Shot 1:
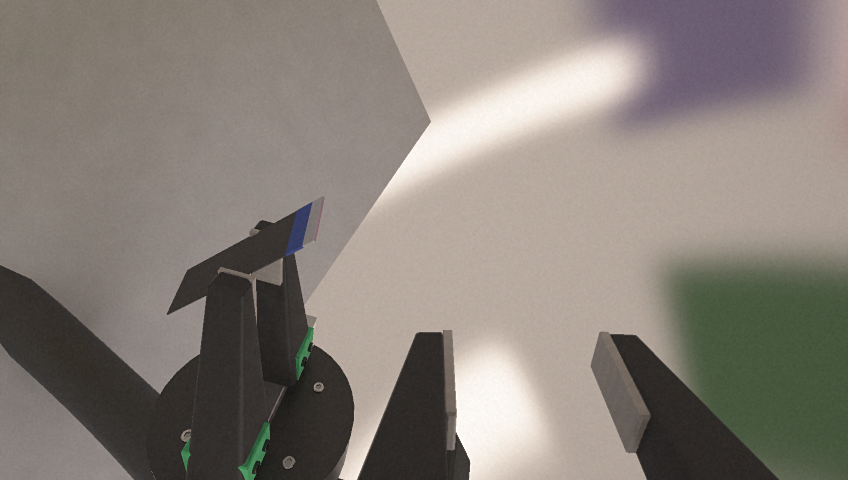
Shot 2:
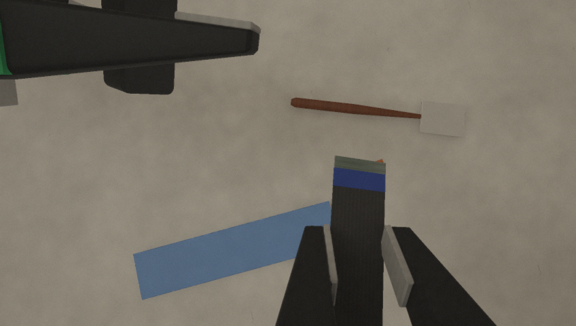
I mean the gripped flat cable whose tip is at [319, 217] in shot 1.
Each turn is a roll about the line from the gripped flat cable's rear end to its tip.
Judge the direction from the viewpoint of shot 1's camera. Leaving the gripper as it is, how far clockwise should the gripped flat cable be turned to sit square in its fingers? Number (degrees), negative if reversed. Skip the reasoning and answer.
12
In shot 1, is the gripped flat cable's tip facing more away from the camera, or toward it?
Toward
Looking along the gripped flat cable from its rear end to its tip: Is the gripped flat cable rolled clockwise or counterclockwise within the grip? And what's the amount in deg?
12 deg clockwise
